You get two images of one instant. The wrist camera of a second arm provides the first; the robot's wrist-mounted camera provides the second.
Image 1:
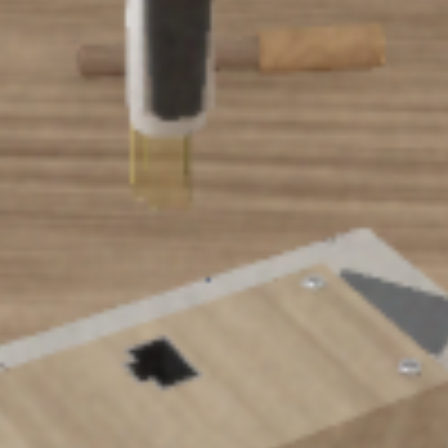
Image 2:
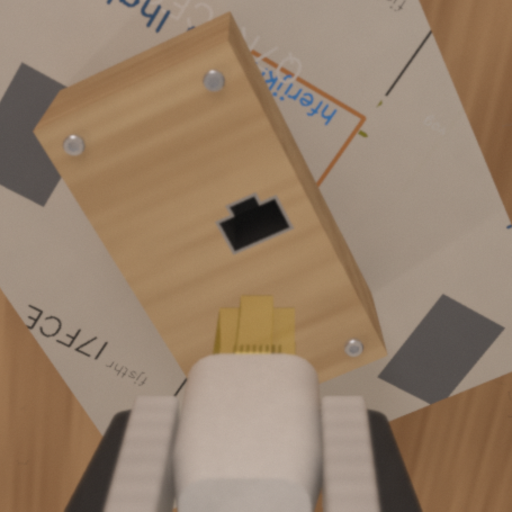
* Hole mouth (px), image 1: (163, 362)
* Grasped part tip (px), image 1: (166, 188)
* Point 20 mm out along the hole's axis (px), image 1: (165, 258)
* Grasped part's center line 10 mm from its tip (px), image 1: (166, 135)
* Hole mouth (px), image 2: (254, 225)
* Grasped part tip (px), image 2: (257, 325)
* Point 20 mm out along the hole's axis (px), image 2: (255, 280)
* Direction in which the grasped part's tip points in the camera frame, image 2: [0.00, -0.32, 0.95]
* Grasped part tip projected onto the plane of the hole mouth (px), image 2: (255, 224)
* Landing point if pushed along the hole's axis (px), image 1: (162, 362)

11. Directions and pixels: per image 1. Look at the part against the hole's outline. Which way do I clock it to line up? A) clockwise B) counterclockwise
B

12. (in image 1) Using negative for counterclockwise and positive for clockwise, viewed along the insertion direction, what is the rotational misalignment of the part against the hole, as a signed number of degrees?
+25°

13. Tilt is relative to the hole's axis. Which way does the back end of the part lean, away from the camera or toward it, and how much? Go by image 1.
Toward the camera, 3 degrees.

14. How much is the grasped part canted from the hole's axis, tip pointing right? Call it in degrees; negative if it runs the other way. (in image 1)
1
